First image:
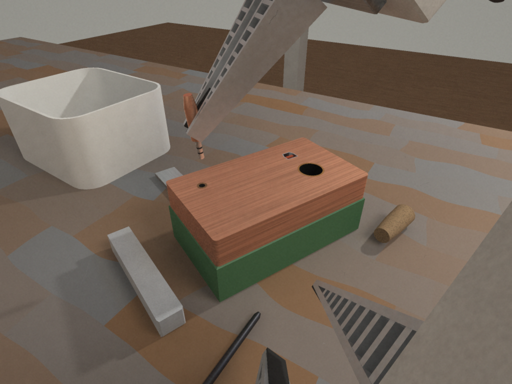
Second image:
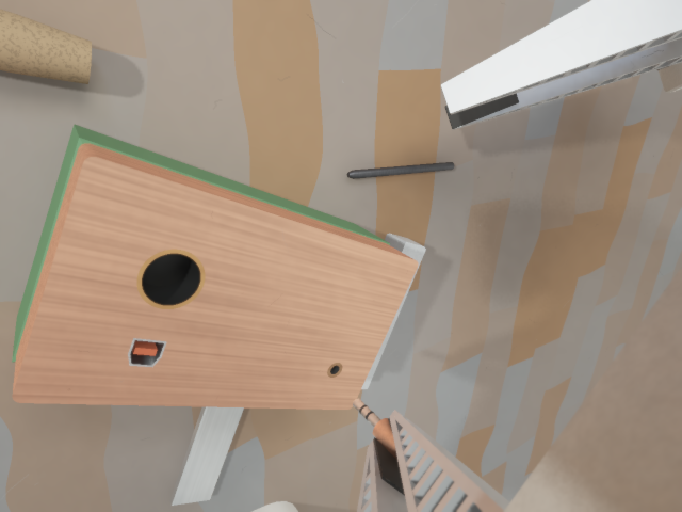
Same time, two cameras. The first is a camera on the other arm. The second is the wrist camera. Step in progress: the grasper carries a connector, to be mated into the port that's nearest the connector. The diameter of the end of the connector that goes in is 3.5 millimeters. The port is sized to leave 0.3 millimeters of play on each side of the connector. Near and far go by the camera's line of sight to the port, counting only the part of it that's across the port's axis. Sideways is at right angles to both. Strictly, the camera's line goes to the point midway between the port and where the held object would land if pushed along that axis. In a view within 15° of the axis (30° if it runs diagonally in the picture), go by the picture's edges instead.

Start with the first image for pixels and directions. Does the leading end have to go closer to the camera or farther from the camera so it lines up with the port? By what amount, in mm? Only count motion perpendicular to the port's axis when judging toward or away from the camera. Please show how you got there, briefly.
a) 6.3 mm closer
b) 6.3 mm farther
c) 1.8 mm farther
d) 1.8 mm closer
The first image: leading end at (201, 158), port at (202, 185)
The second image: leading end at (355, 401), port at (334, 370)
Let g be the gap along the axis, d the offset away from the first image's camera, and s the offset to the right in the first image
s ≈ 1.7 mm
In the first image it looks 17.0 mm out along the axis: 0.83 g + 0.55 d = 17.0
In the second image it looks -2.0 mm across the axis (right is positive): -0.99 d - 0.14 s = -2.0
Solving: g = 19.3 mm, d = 1.8 mm
=> d
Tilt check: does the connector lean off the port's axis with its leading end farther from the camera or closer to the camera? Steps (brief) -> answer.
Leading end at (201, 158)
30 mm back along its center line: (191, 114)
If it were straight, that would be at (197, 112)
The difference has a component of 0.7 px closer to the camera
At about 0.66 px/mm, that's 0.7 / 0.66 = 1.1 mm
Its back end leans asin(1.1 / 30) = 2° that way, so its leading end points farther from the camera
=> farther
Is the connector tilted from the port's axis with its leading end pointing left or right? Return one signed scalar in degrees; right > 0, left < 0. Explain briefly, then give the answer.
Leading end at (201, 158)
30 mm back along its center line: (191, 114)
If it were straight, that would be at (197, 112)
The difference has a component of 5.3 px left
At about 1.76 px/mm, that's 5.3 / 1.76 = 3.0 mm
Its back end leans asin(3.0 / 30) = 6° that way, so its leading end points right
=> +6
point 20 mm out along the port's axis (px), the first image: (199, 158)
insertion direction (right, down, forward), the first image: [0.00, 0.82, 0.58]
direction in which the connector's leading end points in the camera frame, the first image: [0.09, 0.78, 0.61]
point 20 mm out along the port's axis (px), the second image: (362, 400)
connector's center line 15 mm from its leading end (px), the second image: (383, 429)
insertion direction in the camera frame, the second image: [-0.51, -0.37, 0.78]
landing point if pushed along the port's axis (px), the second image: (329, 371)
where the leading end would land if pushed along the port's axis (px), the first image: (204, 183)
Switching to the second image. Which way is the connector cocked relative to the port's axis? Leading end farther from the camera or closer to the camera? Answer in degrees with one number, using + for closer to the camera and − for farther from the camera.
+5
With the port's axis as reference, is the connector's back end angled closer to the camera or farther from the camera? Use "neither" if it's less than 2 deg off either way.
farther
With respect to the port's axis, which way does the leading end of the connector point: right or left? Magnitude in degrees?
left, 3 deg
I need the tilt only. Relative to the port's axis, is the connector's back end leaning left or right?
right
